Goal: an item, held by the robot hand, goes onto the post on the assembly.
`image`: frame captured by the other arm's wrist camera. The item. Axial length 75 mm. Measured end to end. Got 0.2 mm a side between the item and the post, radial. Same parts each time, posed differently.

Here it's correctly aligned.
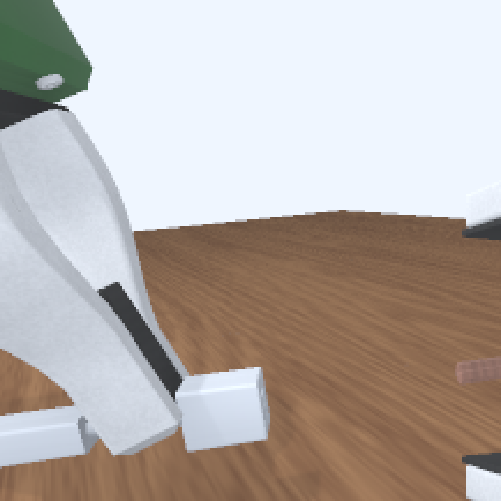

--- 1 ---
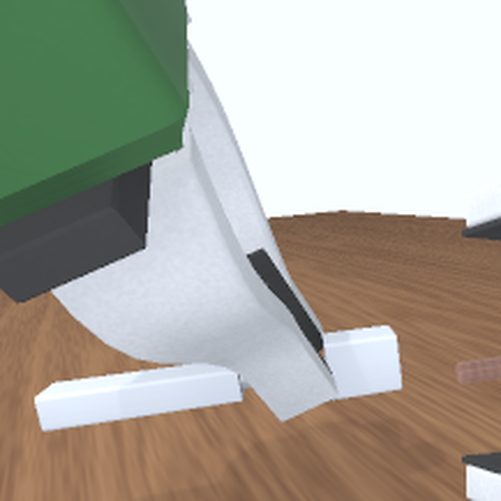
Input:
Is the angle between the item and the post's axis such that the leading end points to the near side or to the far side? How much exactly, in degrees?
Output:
2 degrees to the far side

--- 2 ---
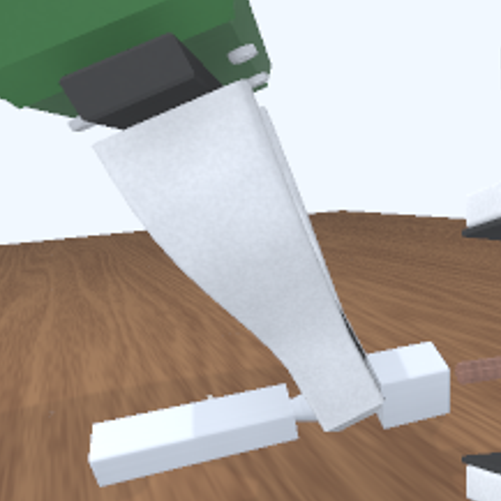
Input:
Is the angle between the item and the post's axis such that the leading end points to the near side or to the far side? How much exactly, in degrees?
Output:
7 degrees to the far side

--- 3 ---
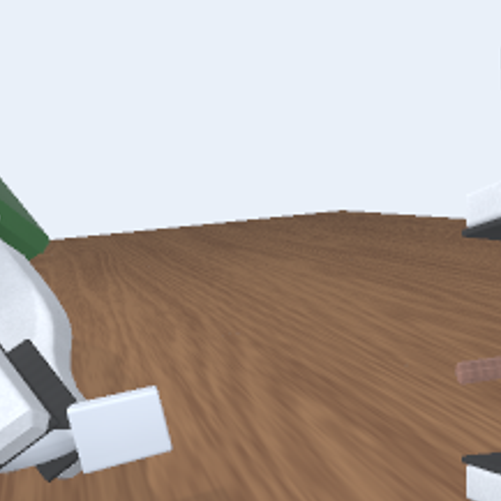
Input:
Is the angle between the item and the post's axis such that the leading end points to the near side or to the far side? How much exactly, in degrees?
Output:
14 degrees to the far side

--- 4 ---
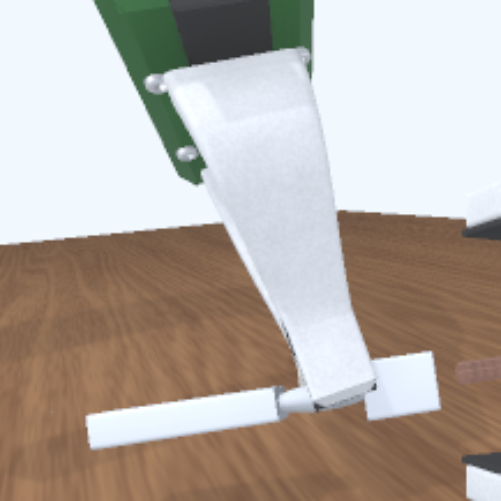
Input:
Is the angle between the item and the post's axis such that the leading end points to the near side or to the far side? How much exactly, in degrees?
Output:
6 degrees to the near side
